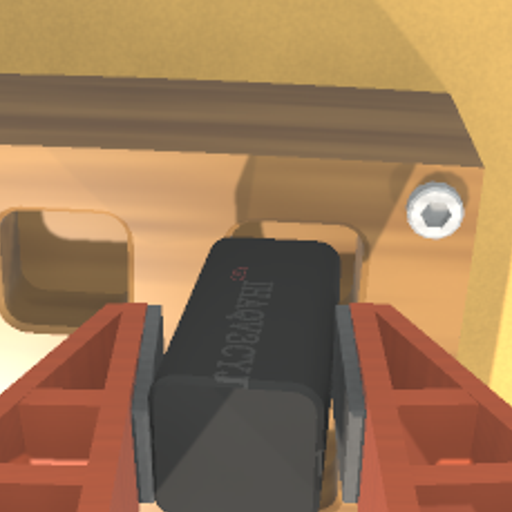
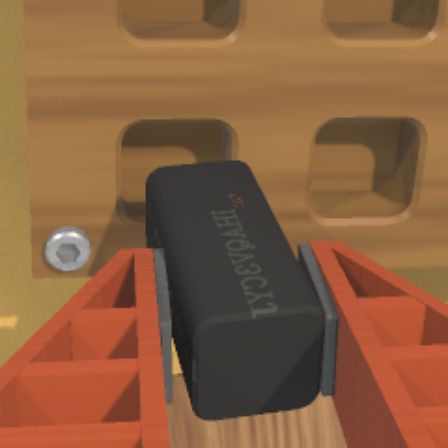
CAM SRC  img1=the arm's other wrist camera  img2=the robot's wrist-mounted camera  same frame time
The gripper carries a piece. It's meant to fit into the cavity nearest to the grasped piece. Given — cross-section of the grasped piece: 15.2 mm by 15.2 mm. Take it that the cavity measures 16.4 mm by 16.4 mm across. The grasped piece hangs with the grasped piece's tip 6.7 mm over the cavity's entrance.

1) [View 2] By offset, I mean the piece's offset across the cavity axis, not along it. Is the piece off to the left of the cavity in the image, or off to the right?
It's off to the right.
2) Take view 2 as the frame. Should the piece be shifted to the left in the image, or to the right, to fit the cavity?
It should be shifted to the left.
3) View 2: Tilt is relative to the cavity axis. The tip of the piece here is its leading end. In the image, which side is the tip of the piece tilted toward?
Left
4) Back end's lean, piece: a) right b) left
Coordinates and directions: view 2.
a
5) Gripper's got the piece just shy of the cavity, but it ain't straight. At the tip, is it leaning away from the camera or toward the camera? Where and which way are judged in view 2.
Toward
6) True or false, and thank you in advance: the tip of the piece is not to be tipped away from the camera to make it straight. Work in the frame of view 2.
False
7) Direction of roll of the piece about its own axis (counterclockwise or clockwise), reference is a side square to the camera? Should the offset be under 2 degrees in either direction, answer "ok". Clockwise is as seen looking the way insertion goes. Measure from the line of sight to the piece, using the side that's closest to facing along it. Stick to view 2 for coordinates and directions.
Clockwise
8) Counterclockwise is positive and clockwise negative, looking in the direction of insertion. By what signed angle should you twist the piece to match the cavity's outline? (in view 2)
-2.1°
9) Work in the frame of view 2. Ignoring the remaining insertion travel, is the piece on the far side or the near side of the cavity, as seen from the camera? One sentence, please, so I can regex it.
It is on the far side.
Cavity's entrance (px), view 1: (293, 286)
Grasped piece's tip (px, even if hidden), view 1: (274, 297)
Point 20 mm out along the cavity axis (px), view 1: (293, 374)
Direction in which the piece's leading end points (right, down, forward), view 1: [0.12, -0.36, 0.93]
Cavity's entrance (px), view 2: (176, 175)
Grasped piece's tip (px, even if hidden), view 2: (197, 207)
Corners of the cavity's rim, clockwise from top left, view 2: (121, 124), (234, 123), (228, 223), (120, 225)
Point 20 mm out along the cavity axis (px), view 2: (192, 241)
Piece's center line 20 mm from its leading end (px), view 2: (230, 291)
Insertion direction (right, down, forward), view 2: [-0.11, -0.38, 0.92]
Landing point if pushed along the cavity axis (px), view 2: (192, 187)
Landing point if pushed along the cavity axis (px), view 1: (275, 271)
